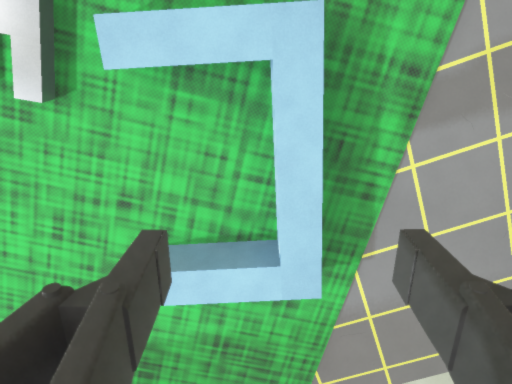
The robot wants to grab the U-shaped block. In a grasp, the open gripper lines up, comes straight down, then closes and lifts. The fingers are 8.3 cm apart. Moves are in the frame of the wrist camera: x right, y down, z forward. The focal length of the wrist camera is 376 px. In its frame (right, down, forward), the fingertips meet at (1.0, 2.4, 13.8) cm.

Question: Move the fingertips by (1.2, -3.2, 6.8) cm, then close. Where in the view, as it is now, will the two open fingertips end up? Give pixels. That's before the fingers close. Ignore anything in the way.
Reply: (219, 177) and (371, 176)

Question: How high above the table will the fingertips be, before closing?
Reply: 2.8 cm

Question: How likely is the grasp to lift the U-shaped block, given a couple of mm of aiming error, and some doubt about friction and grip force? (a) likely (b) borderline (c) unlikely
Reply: a
